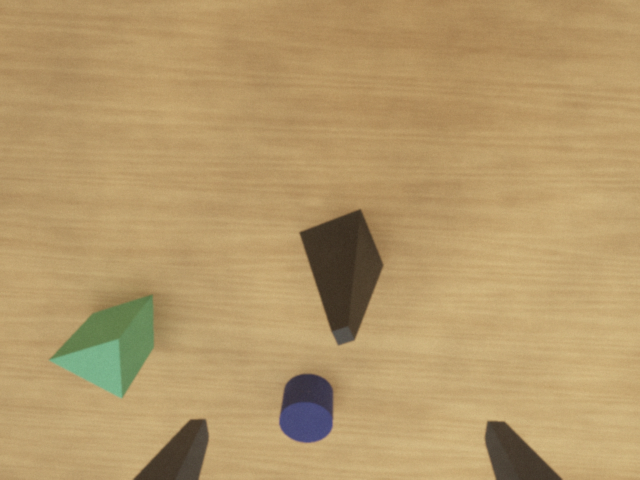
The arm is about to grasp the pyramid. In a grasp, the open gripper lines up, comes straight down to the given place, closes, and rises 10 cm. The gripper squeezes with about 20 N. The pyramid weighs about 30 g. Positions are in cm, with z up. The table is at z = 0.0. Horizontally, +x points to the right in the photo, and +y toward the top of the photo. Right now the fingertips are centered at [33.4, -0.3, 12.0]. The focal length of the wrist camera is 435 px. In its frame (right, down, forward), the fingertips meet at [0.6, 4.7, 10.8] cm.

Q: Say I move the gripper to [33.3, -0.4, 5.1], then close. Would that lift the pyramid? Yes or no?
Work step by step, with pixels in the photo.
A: Open fingertips: [254, 291] and [429, 290]
Their height above the table: 5.1 cm
Way in: clear.
The fingers overlap it by 2.3 cm from their tips.
Width at the pads: 1.5 cm
Once gripped, the pads press on it about 20° from head-on.
Weight: about 30 g
Center of mass: [342, 269], 0.4 cm horizontally from the middle of where it's gripped
The pads can hold that.
Answer: Yes

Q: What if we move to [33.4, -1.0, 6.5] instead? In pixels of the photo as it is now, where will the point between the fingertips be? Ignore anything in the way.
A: [342, 325]

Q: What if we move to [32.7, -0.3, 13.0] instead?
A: [315, 463]

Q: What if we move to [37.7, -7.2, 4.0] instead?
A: [430, 407]

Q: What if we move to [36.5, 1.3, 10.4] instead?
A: [461, 342]
